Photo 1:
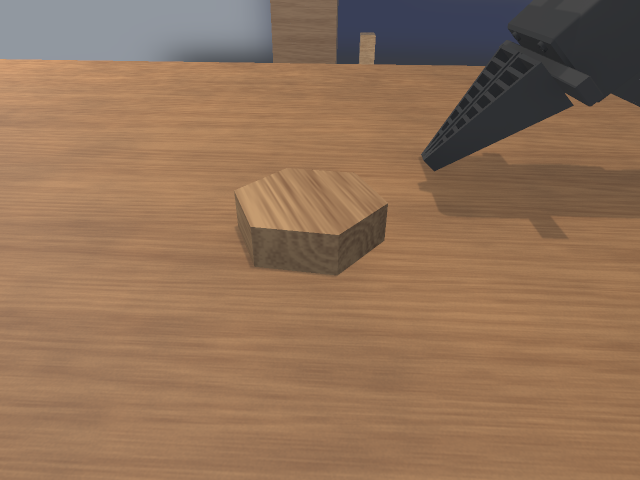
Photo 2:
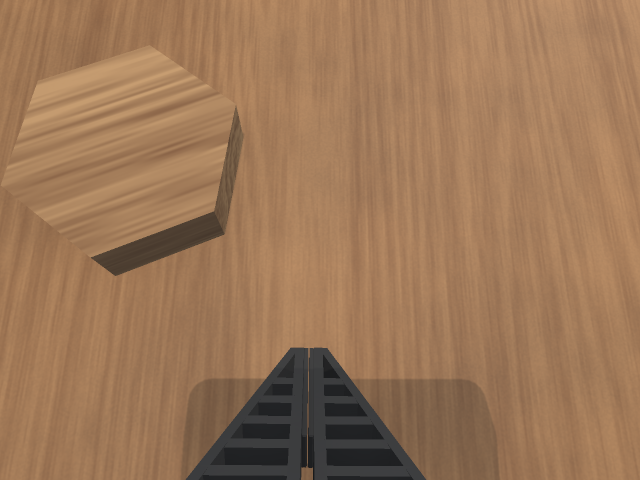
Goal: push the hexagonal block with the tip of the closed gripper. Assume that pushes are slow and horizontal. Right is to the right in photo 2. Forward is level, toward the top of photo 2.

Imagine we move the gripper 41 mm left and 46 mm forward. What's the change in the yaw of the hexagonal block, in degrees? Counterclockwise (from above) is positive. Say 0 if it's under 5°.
0

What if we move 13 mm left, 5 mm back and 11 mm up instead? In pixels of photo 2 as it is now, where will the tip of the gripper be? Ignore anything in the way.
(253, 380)

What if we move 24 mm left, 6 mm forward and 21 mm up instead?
(199, 321)

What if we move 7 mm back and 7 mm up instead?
(308, 388)
